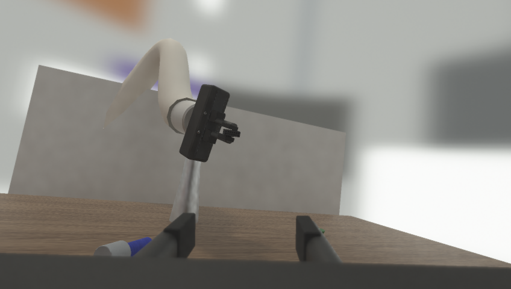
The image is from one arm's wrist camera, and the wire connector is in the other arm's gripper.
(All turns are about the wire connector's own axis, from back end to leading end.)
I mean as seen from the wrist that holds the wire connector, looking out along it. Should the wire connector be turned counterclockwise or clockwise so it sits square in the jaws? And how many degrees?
11° counterclockwise

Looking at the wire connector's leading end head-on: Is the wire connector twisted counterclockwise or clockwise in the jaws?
counterclockwise

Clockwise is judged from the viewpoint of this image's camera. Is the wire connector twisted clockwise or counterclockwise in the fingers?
counterclockwise
